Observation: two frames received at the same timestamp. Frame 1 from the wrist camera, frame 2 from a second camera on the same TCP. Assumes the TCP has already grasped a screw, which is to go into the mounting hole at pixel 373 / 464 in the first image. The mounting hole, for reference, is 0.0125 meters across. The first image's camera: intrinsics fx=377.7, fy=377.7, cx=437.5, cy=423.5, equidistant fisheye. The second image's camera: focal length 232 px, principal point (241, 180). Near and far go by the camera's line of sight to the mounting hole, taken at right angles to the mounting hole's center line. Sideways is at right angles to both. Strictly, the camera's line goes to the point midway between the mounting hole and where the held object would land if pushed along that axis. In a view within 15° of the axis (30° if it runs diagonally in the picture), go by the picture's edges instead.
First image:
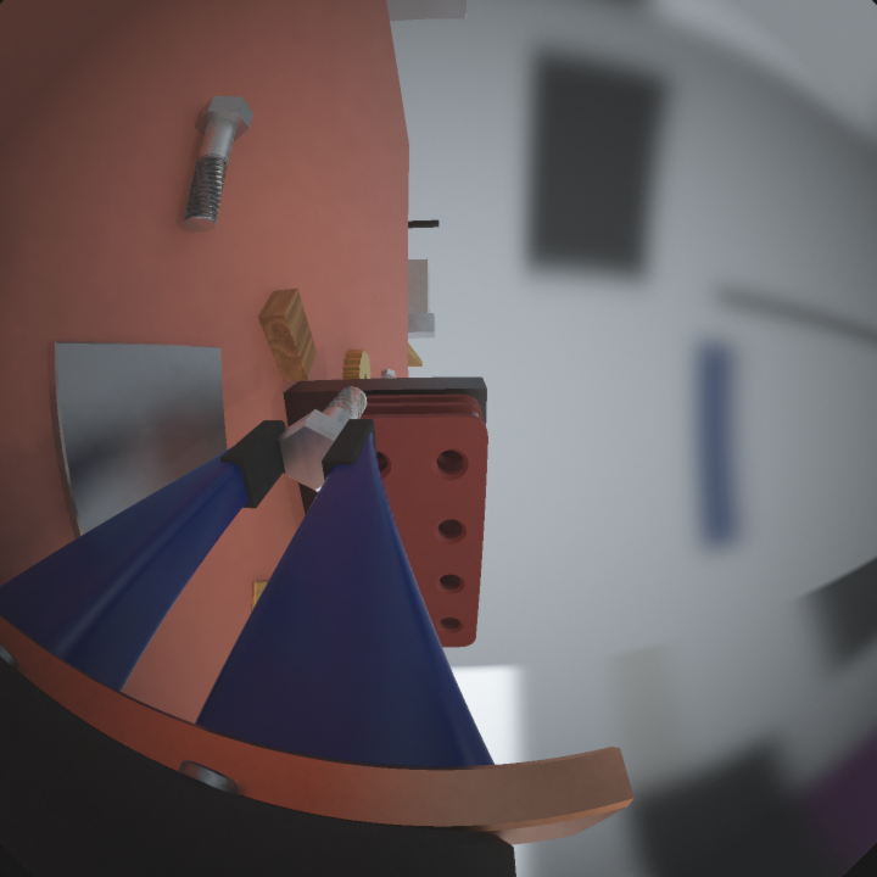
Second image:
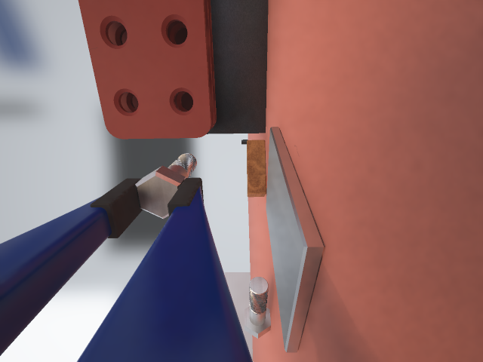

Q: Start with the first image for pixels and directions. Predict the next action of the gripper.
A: Shift the screw 20.1 mm right and 29.0 mm away from the camera. Then guide it straight in.
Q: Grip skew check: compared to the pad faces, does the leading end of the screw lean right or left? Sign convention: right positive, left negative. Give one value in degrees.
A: 0.0
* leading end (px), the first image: (352, 400)
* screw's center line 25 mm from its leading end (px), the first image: (336, 423)
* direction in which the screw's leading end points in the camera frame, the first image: [0.01, -0.35, 0.94]
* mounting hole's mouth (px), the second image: (182, 101)
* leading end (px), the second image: (187, 162)
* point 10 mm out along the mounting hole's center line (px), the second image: (178, 102)
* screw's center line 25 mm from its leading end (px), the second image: (176, 175)
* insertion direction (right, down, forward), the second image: [0.01, -0.35, 0.94]
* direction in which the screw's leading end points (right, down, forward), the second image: [0.01, -0.35, 0.94]
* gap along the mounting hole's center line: 14.2 mm
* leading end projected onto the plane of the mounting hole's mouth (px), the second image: (192, 156)
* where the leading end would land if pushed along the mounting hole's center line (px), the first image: (360, 390)
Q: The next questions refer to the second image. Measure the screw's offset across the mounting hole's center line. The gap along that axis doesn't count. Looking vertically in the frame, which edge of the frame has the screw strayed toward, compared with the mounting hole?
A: The bottom edge
